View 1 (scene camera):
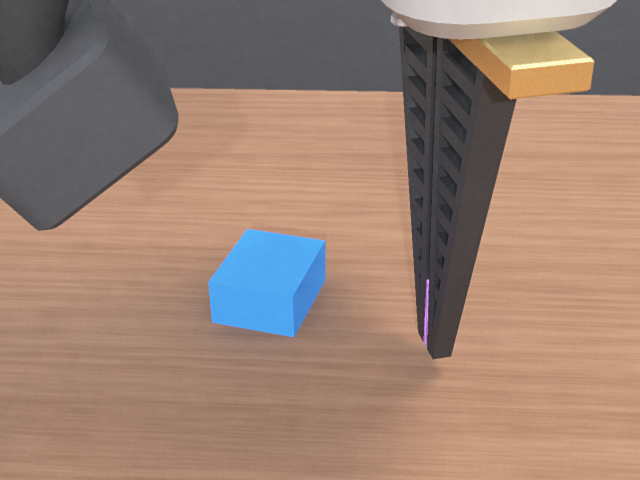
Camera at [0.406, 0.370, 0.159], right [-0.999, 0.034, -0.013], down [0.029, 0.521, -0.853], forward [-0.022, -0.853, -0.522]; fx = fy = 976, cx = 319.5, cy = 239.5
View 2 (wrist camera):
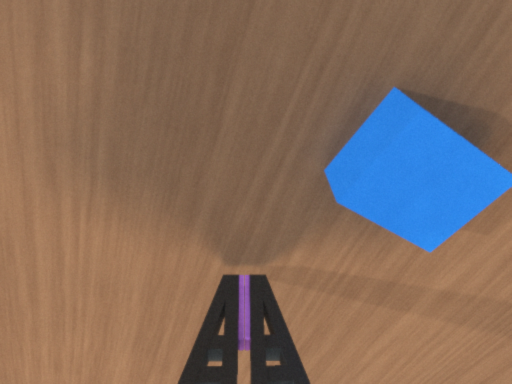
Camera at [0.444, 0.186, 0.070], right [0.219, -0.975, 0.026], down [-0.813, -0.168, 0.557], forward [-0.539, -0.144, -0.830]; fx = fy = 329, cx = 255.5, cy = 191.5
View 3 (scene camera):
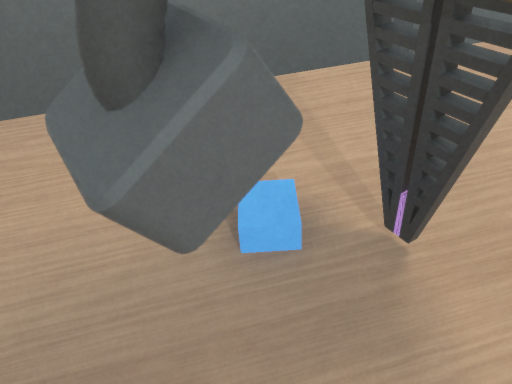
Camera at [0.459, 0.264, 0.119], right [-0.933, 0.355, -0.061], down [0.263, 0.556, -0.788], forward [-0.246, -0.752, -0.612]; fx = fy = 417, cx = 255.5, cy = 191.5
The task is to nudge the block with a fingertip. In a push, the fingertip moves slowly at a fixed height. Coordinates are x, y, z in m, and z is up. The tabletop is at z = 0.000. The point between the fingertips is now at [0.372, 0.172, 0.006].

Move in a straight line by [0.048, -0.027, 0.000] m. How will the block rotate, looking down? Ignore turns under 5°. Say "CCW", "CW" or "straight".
CW

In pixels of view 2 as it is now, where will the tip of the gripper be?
[414, 146]
